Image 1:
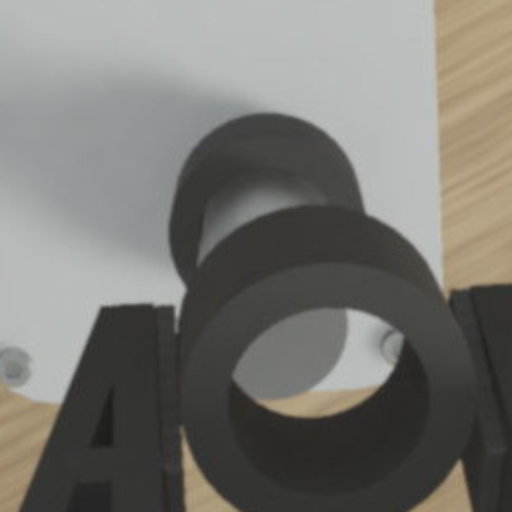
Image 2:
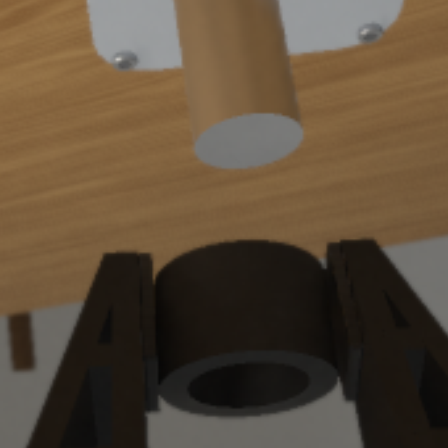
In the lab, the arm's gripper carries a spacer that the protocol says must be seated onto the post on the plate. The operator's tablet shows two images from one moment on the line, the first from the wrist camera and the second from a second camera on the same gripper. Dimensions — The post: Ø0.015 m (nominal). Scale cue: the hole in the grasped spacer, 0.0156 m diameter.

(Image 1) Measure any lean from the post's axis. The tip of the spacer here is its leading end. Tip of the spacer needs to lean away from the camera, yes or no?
Yes
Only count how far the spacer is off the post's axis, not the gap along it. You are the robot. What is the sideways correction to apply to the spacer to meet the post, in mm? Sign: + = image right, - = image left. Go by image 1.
-4 mm
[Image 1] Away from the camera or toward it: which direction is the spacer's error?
Toward the camera.
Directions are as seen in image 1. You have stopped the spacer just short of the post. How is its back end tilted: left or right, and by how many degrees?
Right, 3°
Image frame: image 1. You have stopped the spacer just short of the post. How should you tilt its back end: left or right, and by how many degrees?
Left, 3°
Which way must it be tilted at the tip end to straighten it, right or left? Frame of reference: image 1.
right
